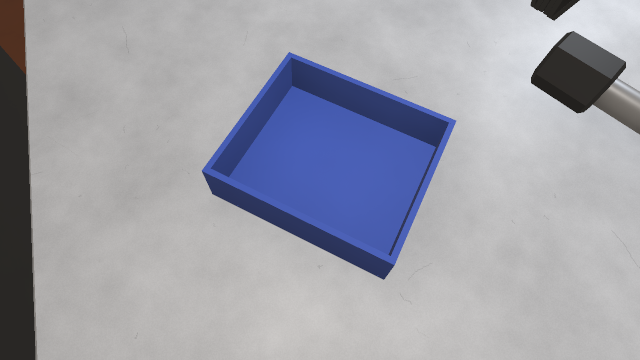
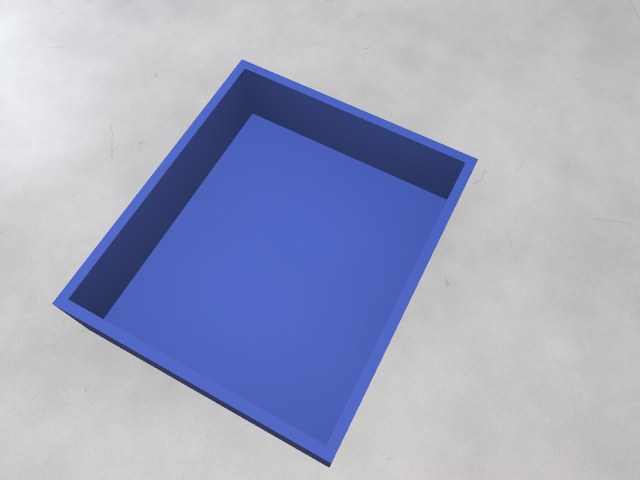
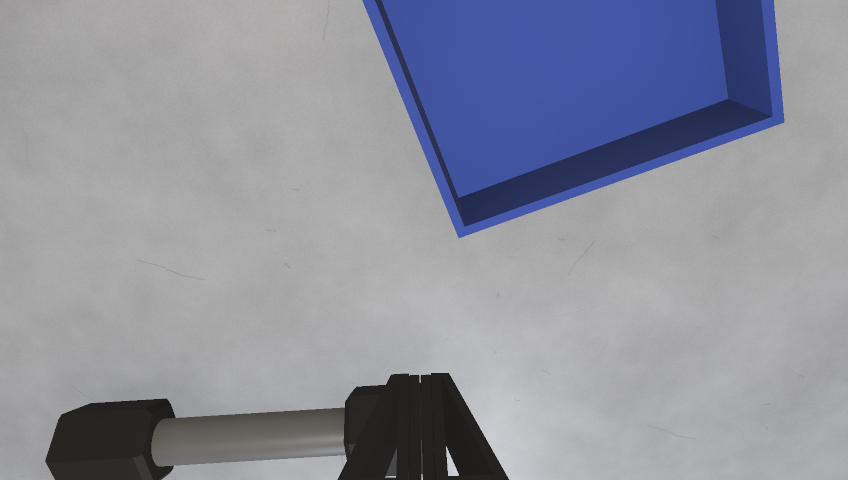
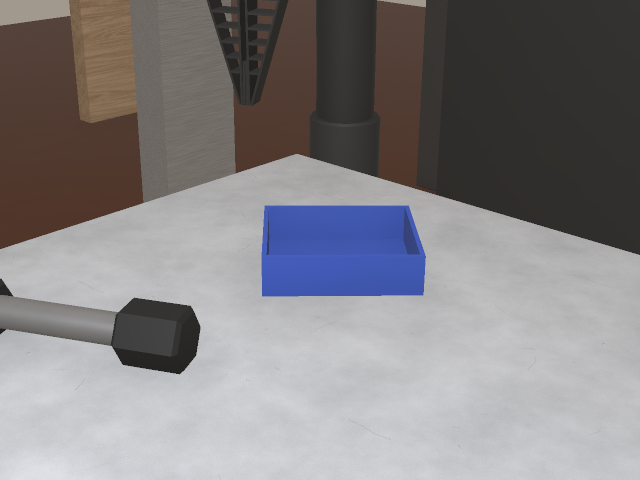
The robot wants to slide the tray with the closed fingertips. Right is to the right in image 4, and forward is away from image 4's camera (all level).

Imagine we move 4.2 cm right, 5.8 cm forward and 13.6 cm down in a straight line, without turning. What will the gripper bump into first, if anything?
Nothing
